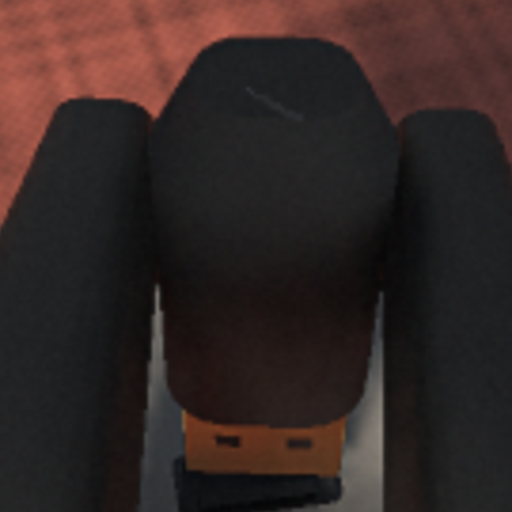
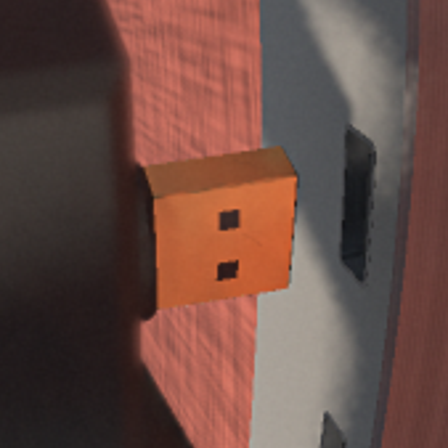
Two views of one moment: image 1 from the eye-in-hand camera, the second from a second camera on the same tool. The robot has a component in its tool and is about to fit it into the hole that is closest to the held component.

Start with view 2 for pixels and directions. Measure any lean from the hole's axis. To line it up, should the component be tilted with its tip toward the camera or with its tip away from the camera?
Tilt it 5° with its tip away from the camera.

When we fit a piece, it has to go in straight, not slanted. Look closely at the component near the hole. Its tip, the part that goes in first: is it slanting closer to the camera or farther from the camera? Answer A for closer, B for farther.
A

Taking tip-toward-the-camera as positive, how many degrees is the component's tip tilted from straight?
5 degrees
